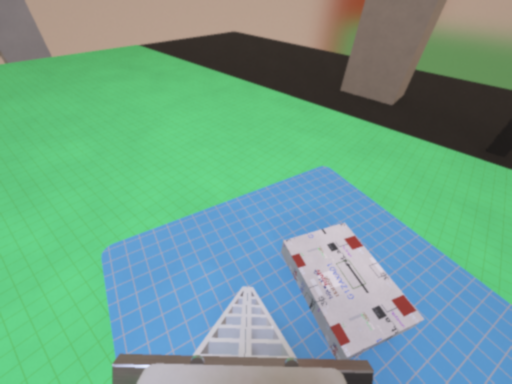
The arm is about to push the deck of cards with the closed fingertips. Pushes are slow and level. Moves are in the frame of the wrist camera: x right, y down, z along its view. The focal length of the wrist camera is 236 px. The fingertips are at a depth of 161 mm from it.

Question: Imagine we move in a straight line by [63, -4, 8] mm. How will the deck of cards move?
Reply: It slides along with almost no turn.

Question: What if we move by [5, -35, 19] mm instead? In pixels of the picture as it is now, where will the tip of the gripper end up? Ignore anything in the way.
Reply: [255, 233]
